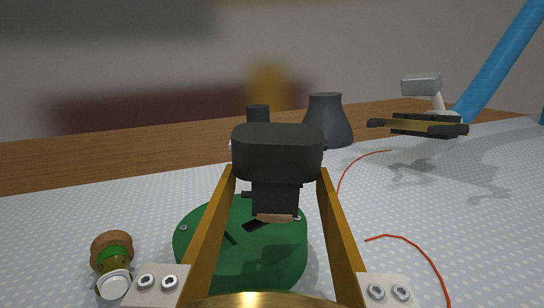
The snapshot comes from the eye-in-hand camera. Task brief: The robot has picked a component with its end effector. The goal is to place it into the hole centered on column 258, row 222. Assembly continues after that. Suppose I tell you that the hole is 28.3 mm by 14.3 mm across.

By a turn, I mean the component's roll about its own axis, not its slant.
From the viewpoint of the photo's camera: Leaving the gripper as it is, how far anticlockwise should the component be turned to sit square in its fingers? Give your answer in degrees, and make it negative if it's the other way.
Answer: 0
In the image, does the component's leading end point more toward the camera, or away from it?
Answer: away
